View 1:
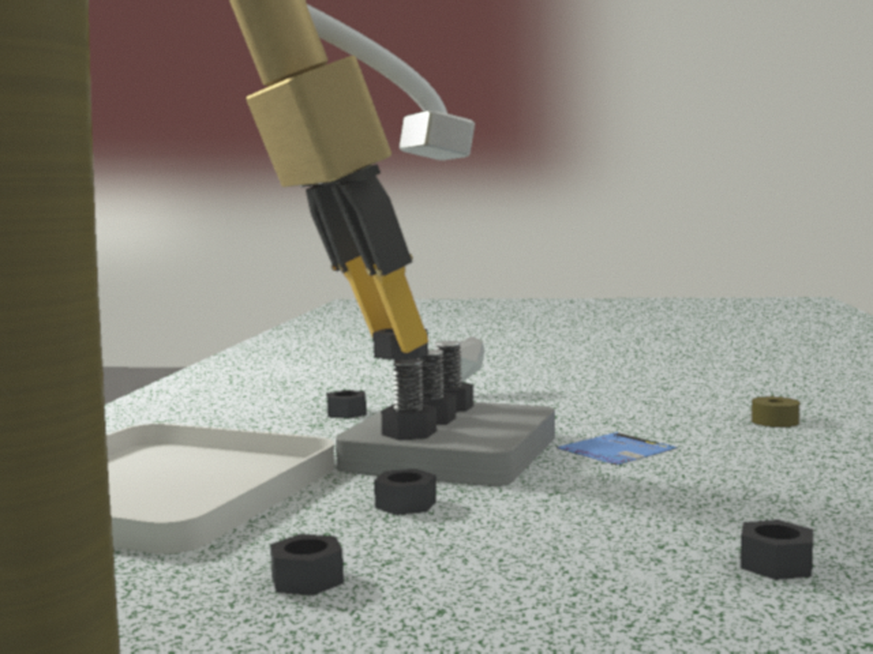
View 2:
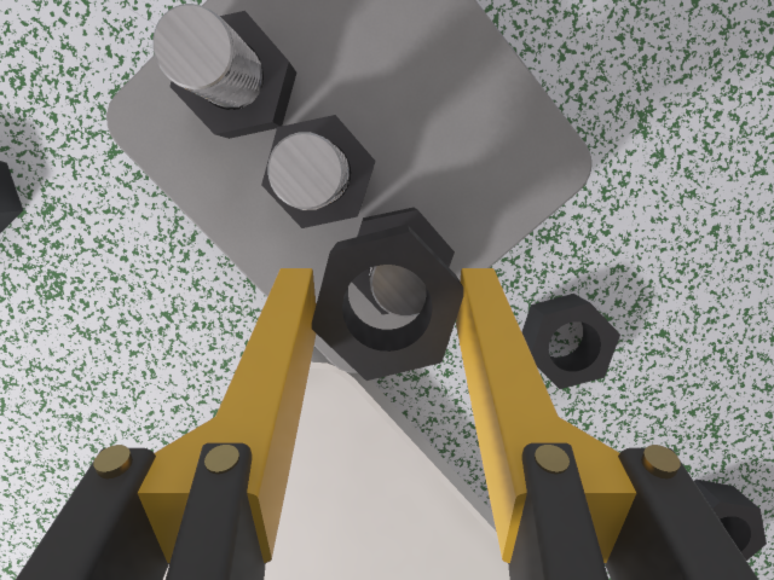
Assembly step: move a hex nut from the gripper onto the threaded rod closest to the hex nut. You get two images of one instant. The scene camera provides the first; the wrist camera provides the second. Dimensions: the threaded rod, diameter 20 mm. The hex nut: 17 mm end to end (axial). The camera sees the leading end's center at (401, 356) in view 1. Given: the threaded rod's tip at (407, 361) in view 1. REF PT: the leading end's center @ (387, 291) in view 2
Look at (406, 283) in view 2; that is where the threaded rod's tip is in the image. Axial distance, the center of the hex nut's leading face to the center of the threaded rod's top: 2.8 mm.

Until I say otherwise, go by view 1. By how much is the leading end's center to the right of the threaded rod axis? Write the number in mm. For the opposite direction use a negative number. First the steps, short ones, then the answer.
Leading end at (401, 356), threaded rod at (407, 361)
Gap along the axis ≈ 2.8 mm
Pushed straight on, it lands at (401, 360)
Its miss has a component of 5.8 px to the left
Scale that way ≈ 1.52 px/mm
Offset = 5.8 / 1.52 = 3.8 mm
Final answer: -3.8
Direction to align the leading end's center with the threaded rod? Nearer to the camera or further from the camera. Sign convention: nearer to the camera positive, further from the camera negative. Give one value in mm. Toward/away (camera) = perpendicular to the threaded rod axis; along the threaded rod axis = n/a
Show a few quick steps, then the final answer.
View 1: leading end at (401, 356), threaded rod at (407, 361)
View 2: leading end at (387, 291), threaded rod at (406, 283)
Let g be the gap along the axis, d the offset away from view 1's camera, and s the offset to the right in view 1
s ≈ -3.8 mm
In view 1 it looks 3.4 mm out along the axis: 0.98 g + 0.18 d = 3.4
In view 2 it looks -5.5 mm across the axis (right is positive): -0.72 d + 0.69 s = -5.5
Solving: g = 2.7 mm, d = 4.0 mm
Final answer: 4.0
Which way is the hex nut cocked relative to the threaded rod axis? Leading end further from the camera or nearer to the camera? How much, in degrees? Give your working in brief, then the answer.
If it were straight, the hex nut would be seen about 80° from end-on
It's seen about 81° from end-on
Its back end leans 81 - 80 = 1° further from the camera, so its leading end points nearer to the camera
Final answer: Nearer, 1°
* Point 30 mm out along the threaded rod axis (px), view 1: (406, 315)
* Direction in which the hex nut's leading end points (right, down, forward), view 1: [0.05, 0.99, 0.12]
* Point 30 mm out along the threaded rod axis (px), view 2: (415, 311)
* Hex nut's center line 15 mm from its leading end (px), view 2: (387, 306)
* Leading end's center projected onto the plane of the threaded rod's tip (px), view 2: (386, 289)
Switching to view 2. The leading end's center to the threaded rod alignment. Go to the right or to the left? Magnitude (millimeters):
Right, 5.2 mm
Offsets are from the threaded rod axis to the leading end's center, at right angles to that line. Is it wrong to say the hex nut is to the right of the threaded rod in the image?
Yes
